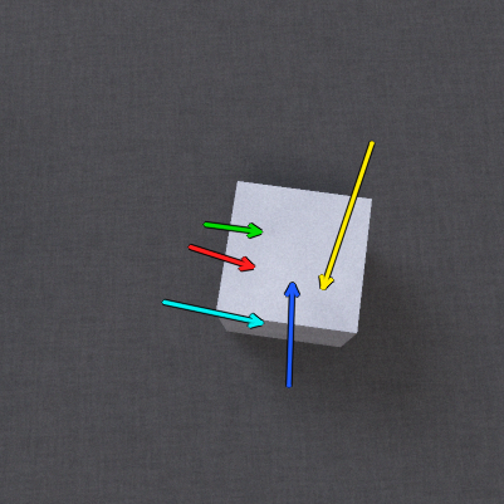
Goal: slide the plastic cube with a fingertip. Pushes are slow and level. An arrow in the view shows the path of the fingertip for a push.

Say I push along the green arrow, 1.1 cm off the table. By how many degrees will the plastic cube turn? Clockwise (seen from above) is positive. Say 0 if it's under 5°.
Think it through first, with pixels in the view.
The push goes from [205, 224] to [259, 231].
In the view, it goes mostly right.
The center of mass is at [293, 270]. Projected to the push's height, it's at [291, 279].
The push's line passes above the center of mass.
Pushing right, above the center of mass, turns it clockwise.
Answer: 12
